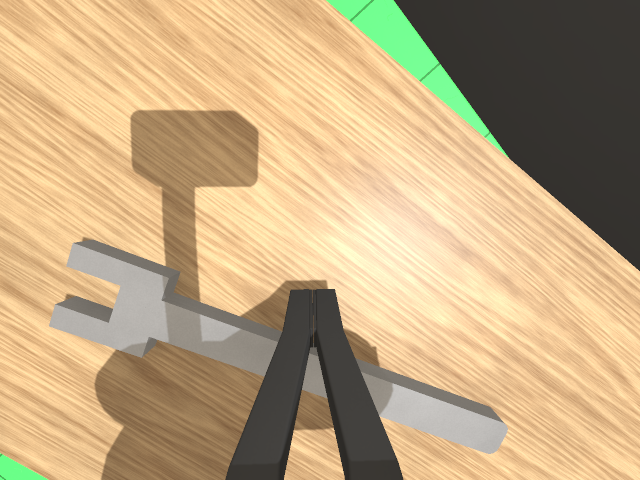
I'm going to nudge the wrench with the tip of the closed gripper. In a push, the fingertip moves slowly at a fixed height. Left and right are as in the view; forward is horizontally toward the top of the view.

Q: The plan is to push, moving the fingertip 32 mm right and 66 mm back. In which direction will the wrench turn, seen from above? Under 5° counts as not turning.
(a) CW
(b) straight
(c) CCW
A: a
